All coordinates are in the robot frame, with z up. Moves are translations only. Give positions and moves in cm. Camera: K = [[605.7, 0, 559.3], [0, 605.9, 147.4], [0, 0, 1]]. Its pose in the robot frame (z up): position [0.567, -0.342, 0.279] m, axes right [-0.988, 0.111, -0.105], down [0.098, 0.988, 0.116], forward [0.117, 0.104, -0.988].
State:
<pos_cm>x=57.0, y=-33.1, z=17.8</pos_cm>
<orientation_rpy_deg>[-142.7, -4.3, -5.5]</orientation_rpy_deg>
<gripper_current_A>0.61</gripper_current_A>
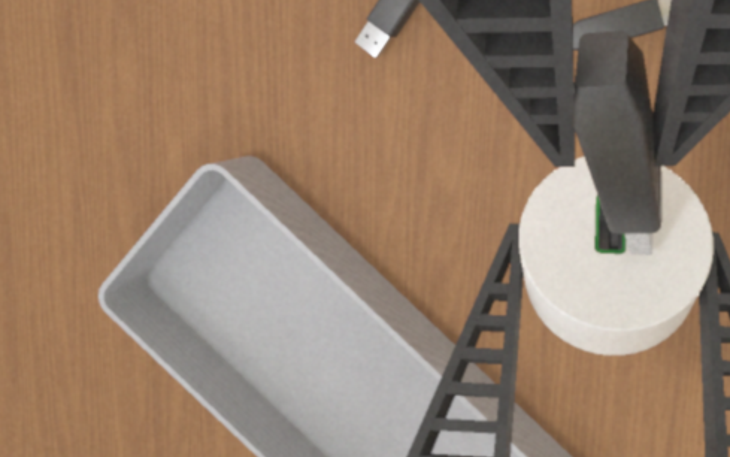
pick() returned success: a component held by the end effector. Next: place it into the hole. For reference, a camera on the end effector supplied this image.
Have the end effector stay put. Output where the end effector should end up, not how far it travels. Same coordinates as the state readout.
x=57.0, y=-33.1, z=17.8
